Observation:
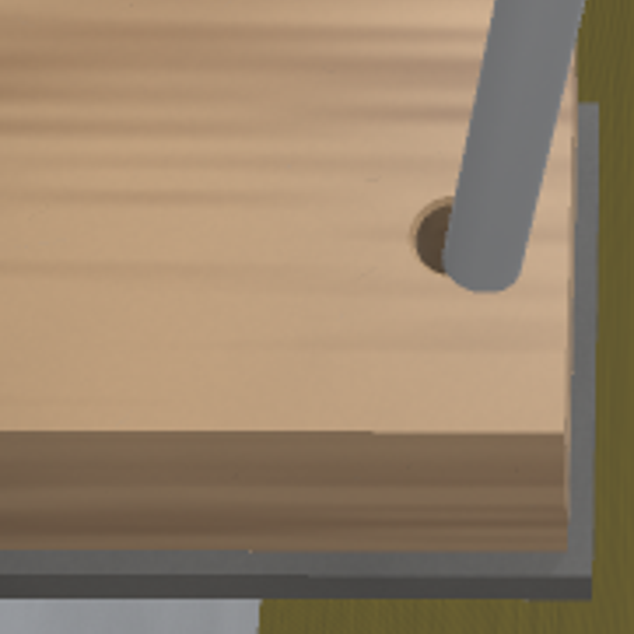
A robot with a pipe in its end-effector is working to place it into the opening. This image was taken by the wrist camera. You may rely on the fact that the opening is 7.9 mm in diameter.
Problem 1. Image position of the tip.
(482, 261)
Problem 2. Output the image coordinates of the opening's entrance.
(455, 236)
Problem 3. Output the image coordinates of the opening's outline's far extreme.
(452, 201)
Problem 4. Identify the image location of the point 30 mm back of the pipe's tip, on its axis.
(535, 21)
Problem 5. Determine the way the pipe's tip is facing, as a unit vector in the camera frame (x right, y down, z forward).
[-0.20, 0.76, 0.61]
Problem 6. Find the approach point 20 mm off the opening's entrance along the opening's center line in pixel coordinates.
(444, 127)
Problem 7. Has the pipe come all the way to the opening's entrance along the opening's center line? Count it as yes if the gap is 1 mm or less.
No
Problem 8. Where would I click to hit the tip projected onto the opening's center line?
(449, 172)
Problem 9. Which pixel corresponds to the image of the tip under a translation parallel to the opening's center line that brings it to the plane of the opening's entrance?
(487, 324)
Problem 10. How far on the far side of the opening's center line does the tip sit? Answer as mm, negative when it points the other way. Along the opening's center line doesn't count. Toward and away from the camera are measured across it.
-9.6
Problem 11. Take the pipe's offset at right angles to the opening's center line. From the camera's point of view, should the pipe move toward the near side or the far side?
Toward the far side.
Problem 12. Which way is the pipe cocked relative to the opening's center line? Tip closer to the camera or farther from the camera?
Closer
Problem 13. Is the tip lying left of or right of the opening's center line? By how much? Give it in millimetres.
Right, 2.2 mm
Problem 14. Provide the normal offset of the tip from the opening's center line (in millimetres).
9.9 mm
